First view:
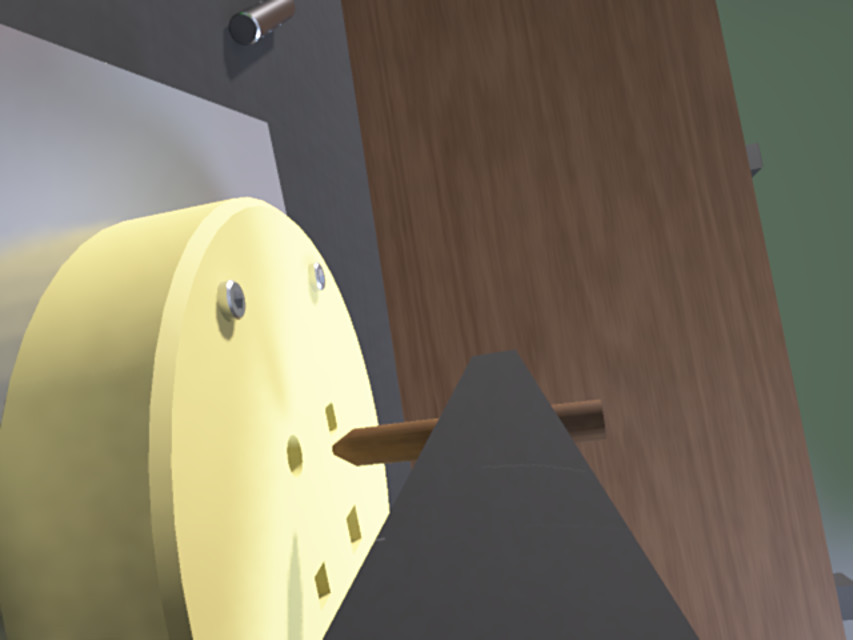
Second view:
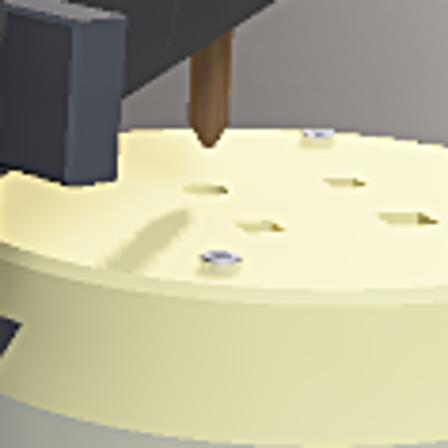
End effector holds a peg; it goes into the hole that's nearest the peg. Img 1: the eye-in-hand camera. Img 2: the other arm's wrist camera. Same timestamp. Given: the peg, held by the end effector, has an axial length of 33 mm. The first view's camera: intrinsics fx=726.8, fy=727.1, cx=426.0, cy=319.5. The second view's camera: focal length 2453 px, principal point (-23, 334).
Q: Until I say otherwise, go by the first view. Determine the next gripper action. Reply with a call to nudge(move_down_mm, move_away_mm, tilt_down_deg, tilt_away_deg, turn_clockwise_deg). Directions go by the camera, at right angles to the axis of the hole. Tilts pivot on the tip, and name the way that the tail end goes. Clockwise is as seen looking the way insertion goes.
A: nudge(0.1, -0.1, -2, 1, 0)
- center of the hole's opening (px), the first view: (295, 456)
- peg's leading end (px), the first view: (333, 449)
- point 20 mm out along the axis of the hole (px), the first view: (448, 433)
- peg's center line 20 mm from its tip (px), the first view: (490, 432)
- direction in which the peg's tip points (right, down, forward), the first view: [-0.97, 0.14, 0.18]
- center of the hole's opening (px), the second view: (205, 189)
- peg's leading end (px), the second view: (208, 146)
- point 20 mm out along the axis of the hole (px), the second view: (212, 20)
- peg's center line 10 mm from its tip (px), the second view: (210, 62)
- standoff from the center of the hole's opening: 5 mm
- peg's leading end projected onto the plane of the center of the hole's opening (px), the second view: (206, 189)
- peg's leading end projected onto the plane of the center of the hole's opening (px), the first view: (295, 455)
